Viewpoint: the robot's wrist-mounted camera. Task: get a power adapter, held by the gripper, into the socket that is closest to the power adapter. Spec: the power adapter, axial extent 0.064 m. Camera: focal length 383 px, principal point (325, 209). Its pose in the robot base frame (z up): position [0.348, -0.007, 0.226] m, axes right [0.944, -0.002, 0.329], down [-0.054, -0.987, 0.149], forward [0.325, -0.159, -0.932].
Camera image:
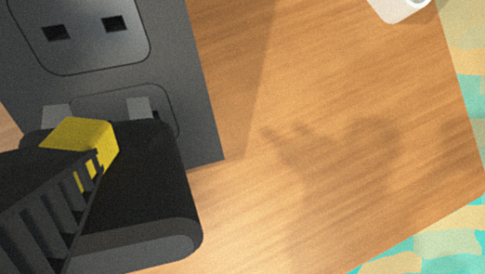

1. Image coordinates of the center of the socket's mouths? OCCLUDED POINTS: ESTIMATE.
(85, 28)
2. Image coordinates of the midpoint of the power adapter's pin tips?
(99, 106)
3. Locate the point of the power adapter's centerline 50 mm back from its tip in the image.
(109, 216)
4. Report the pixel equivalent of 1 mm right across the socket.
2.9
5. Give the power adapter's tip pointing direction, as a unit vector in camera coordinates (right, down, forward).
[-0.41, -0.68, 0.62]
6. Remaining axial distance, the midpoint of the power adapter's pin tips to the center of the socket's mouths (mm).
64 mm
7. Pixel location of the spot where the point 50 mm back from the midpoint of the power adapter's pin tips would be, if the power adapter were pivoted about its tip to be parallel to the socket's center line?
(109, 216)
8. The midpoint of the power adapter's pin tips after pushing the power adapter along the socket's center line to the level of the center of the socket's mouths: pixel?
(93, 27)
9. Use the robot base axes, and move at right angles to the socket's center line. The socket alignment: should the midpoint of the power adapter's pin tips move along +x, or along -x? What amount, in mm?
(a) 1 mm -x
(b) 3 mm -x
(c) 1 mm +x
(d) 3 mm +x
b
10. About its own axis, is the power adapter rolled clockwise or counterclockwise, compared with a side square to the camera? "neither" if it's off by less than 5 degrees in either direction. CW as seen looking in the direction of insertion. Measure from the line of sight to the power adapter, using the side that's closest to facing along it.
Counterclockwise
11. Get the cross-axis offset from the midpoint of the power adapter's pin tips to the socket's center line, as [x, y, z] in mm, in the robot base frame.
[-2.8, -0.7, 0.0]
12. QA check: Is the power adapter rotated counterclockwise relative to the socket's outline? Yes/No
No
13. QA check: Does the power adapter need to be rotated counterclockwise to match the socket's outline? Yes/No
Yes
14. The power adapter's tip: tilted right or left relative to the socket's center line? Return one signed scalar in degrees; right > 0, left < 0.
0.0
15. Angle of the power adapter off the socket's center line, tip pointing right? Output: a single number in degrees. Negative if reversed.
0.0
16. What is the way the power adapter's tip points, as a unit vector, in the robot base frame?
[-0.15, 0.57, -0.81]
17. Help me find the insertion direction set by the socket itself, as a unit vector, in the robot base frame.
[-0.15, 0.57, -0.81]
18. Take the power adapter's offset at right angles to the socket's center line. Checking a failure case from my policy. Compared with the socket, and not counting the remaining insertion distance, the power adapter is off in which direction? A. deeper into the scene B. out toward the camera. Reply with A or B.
B
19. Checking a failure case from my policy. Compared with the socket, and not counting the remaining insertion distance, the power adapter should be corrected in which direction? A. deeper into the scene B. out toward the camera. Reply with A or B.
A
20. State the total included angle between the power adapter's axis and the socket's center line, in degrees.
0.0 degrees
